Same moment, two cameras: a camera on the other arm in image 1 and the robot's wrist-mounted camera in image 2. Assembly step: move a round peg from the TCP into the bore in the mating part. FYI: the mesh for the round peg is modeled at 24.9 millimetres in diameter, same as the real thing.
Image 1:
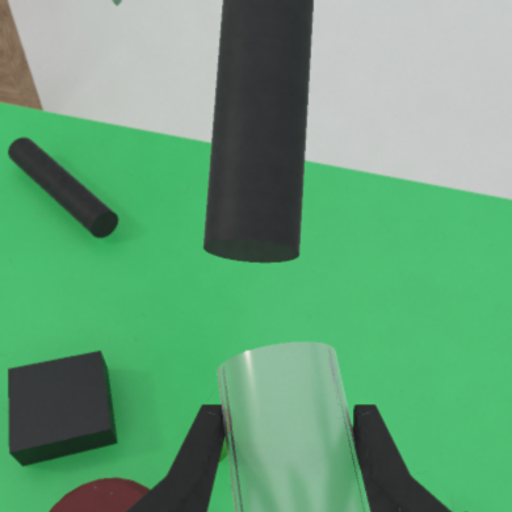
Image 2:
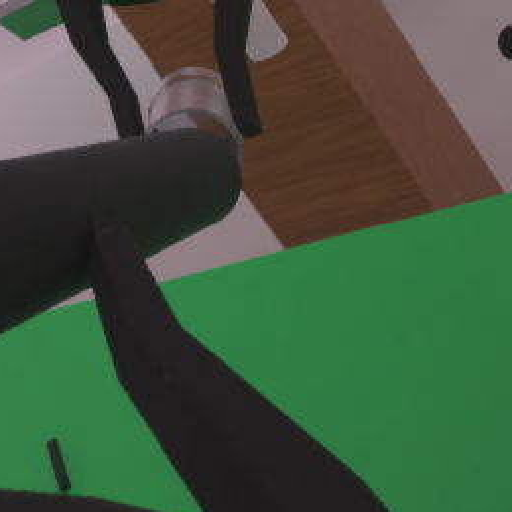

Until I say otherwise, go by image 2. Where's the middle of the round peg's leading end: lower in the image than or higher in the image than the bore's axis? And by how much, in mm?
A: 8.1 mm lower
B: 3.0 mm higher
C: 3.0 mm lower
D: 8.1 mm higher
B
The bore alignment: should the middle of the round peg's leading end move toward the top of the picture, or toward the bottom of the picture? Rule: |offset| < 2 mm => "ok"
Down
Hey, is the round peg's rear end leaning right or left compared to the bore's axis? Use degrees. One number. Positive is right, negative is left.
-18.5
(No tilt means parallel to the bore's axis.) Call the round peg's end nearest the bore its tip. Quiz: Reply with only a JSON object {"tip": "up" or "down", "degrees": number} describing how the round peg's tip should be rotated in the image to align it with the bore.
{"tip": "up", "degrees": 7.5}
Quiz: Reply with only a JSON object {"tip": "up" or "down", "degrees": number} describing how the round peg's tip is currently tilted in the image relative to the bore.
{"tip": "down", "degrees": 7.5}
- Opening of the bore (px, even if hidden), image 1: (276,363)
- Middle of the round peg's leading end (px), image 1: (251,252)
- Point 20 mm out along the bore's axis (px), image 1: (264,289)
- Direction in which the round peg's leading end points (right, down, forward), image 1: [-0.06, 0.99, -0.12]
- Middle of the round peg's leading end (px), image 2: (190,177)
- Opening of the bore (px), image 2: (191,157)
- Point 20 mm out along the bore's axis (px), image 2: (190,177)
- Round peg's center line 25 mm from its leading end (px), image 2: (152,190)
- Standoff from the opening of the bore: 29.7 mm
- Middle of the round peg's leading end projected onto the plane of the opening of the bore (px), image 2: (192,147)
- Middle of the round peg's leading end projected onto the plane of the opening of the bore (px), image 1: (270,361)
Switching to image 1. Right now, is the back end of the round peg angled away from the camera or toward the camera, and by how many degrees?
Toward the camera, 15.2 degrees
